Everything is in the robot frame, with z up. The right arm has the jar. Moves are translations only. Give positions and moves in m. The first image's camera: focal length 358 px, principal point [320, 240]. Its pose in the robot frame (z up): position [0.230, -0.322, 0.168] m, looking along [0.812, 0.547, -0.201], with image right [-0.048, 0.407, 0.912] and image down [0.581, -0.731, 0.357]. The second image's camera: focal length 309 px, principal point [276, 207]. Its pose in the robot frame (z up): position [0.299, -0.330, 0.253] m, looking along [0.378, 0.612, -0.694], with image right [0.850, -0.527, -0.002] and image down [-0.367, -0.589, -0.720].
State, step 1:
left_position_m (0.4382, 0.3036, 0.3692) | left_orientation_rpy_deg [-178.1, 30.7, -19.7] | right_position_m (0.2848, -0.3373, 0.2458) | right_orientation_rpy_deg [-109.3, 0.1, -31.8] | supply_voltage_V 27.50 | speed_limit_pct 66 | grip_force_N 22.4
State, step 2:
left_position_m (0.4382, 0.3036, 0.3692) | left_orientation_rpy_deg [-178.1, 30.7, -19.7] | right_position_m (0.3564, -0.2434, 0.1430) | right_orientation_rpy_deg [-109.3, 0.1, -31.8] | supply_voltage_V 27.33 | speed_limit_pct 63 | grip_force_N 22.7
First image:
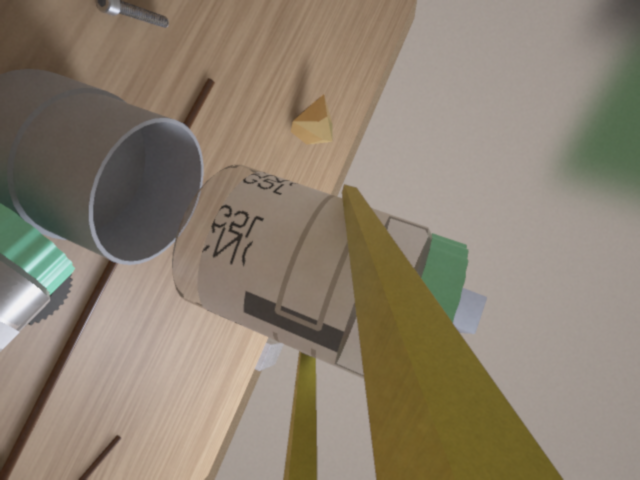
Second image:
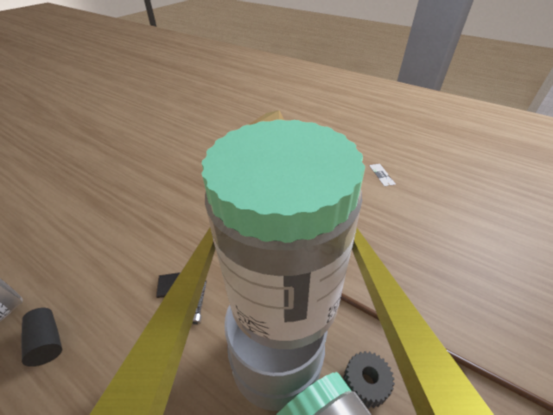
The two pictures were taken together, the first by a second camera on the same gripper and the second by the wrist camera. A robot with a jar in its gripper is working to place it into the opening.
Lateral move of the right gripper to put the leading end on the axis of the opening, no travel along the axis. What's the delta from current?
(-0.0024, 0.0046, 0.0000)

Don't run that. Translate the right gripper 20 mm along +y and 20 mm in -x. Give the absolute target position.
(0.3364, -0.2234, 0.1430)
